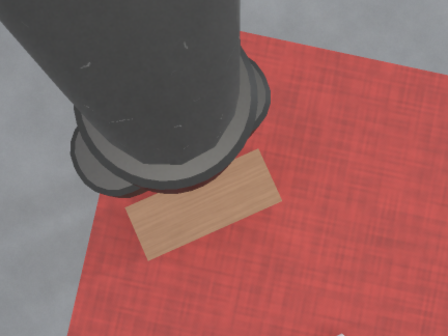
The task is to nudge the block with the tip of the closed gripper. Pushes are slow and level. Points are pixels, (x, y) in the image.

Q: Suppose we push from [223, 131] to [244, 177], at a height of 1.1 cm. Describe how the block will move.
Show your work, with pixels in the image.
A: In the image, it goes mostly down.
The center of mass is at [202, 204].
The push's line passes right of the center of mass.
Pushing down, right of the center of mass, turns it clockwise.
Answer: It slides, and turns clockwise by about 20° (seen from above).
